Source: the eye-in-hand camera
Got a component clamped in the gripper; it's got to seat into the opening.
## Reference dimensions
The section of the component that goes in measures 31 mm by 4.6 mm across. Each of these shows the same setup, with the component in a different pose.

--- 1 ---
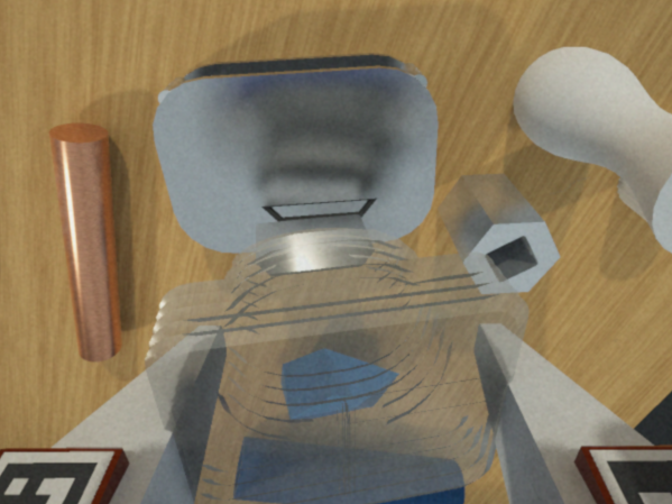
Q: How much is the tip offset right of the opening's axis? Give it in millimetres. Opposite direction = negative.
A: -3

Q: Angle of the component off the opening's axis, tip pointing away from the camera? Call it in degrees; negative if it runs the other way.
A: 1.5

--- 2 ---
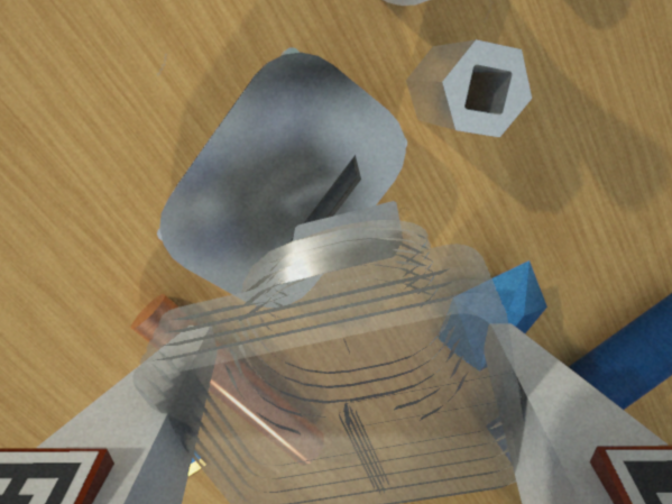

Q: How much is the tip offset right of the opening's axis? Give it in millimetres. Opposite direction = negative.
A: 2

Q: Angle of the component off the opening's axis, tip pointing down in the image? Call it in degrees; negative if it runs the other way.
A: -14.3

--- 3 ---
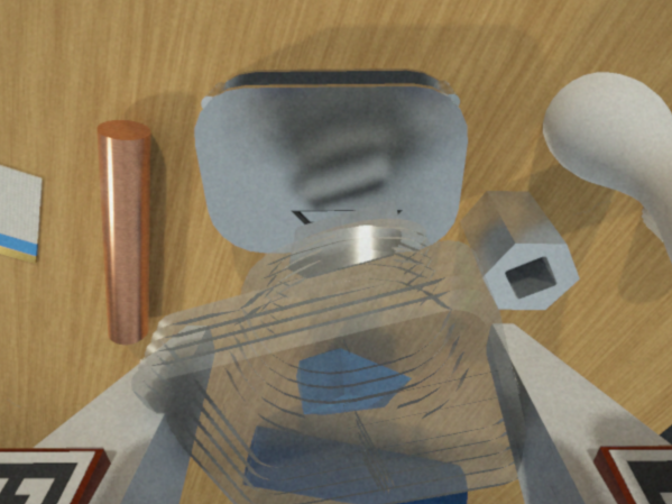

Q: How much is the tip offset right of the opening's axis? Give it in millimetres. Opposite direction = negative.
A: 0

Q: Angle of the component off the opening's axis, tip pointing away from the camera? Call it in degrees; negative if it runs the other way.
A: 0.0

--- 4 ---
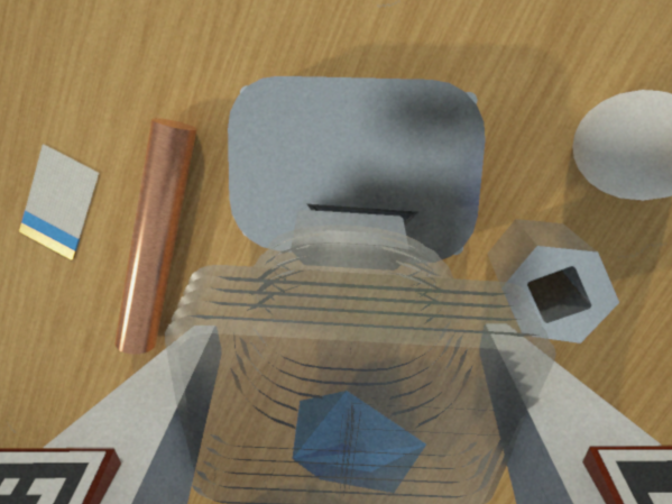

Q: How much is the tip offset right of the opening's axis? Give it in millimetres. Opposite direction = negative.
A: -2

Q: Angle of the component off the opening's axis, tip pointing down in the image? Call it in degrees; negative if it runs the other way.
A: -19.1

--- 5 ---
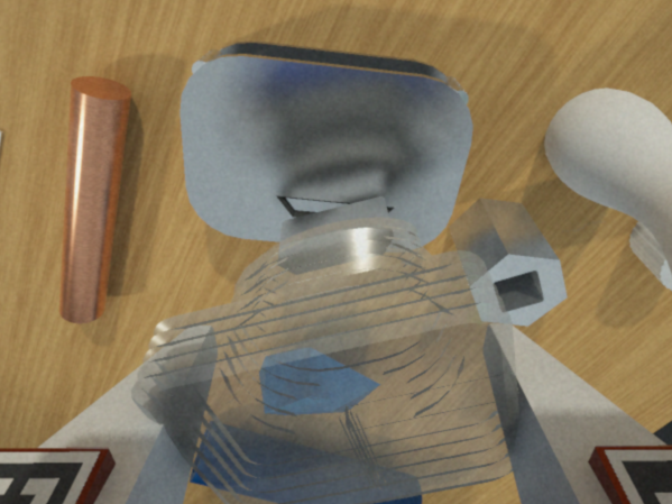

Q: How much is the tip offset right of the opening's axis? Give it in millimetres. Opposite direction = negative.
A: 0

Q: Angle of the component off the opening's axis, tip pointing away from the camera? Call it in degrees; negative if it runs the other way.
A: -2.2

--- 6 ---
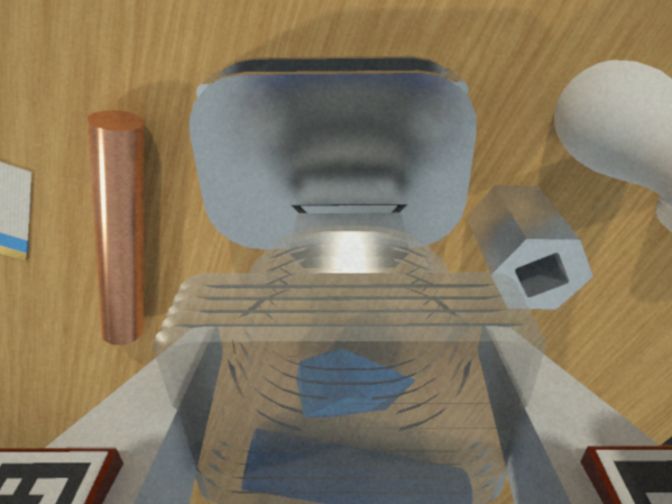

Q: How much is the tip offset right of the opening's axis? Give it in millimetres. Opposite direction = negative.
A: 0

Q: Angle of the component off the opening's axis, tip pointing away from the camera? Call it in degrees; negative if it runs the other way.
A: 0.0

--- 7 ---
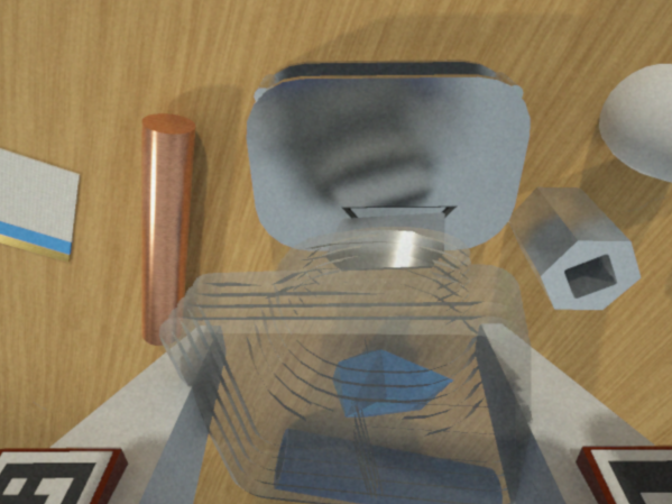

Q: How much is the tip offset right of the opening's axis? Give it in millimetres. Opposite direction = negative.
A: -2

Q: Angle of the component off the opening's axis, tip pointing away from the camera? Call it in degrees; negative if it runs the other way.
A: 2.8

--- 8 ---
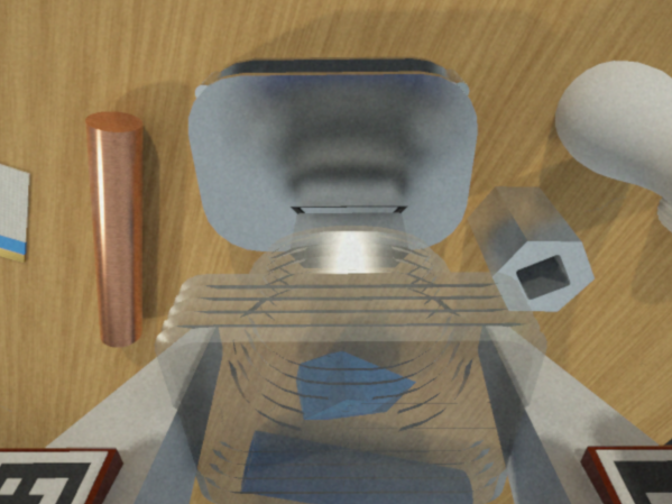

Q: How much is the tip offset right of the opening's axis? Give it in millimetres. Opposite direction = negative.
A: 0

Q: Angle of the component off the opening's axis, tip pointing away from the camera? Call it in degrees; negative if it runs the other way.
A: 0.0
